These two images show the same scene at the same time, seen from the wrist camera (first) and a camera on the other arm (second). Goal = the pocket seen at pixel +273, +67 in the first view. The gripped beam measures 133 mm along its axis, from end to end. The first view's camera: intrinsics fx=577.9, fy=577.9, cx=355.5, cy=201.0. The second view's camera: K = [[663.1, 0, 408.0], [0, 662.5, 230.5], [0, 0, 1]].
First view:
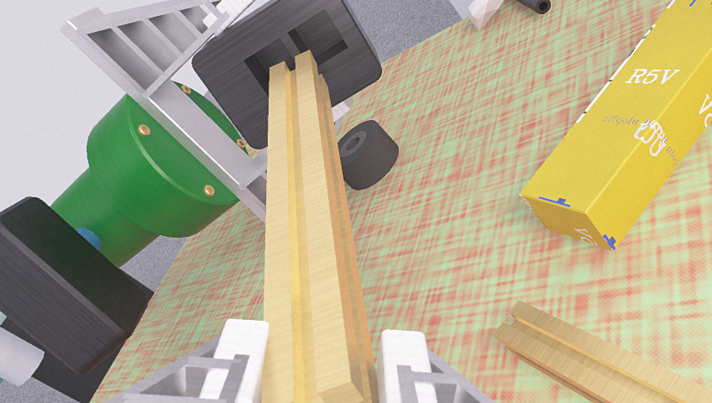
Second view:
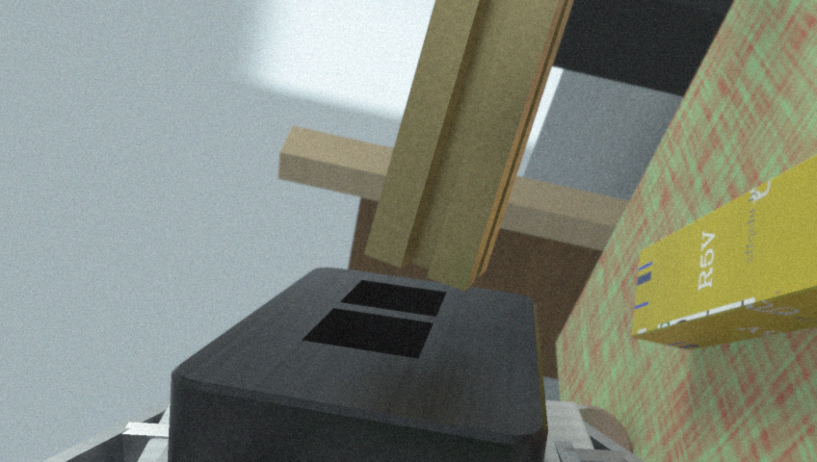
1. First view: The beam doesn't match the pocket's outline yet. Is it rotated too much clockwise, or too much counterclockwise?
It's rotated too much clockwise.
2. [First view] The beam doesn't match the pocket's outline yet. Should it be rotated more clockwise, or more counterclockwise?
It should be rotated more counterclockwise.
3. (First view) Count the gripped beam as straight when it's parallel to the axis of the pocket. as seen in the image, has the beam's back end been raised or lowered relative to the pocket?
it's been lowered.
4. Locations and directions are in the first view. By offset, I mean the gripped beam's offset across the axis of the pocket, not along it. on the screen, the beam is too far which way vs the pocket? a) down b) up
a
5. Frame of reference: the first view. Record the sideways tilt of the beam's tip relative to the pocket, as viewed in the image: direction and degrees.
Left, 4.3°
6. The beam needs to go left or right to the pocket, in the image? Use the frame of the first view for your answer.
Left
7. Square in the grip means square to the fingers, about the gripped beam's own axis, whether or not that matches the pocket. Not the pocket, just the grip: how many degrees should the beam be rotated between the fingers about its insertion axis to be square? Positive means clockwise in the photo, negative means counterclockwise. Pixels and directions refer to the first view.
27.0°
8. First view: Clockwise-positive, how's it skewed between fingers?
-27.0°
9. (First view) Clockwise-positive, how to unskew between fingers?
+27.0°
